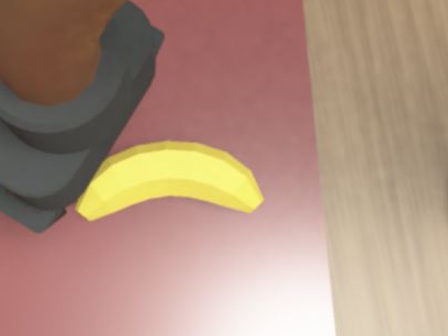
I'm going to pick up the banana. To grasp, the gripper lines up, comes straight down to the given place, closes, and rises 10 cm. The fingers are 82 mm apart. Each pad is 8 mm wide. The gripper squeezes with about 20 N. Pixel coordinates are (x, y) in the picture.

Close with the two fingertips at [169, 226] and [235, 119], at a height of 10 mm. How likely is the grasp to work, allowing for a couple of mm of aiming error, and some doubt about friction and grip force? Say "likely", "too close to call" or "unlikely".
likely
